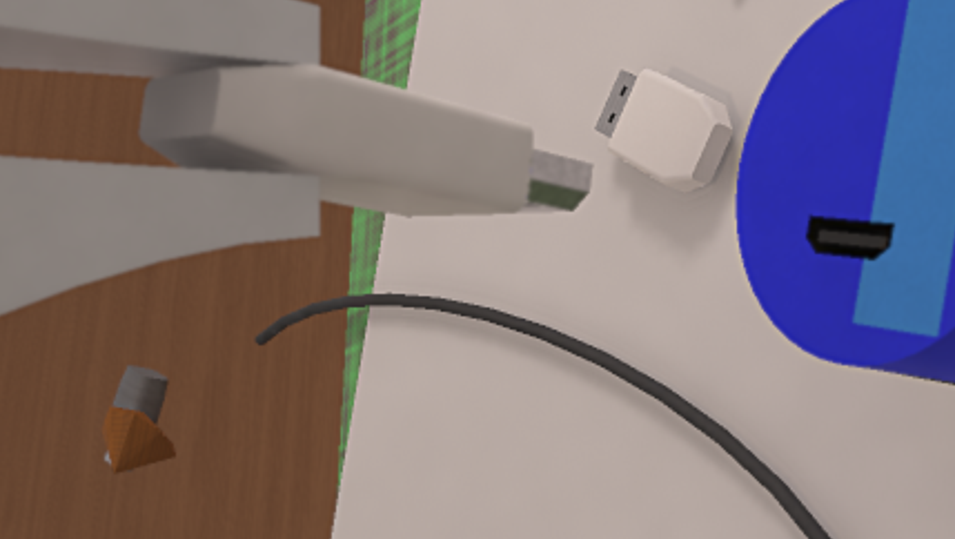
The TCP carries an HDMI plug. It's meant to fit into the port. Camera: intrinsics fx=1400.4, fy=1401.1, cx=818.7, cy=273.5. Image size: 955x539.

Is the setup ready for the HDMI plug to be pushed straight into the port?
No. Tilt the HDMI plug's back end 4° away from the camera, pivoting on its tip. Twist it 6° clockwise, as seen from its back end. Move the HDMI plug 2.8 mm up in the image and 1.9 mm away from the camera. Then push it straight in.
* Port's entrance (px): (847, 238)
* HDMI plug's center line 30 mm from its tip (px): (255, 123)
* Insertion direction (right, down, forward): [0.67, 0.15, 0.72]
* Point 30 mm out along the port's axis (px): (661, 190)
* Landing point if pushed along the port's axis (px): (853, 263)
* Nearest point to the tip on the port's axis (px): (539, 159)
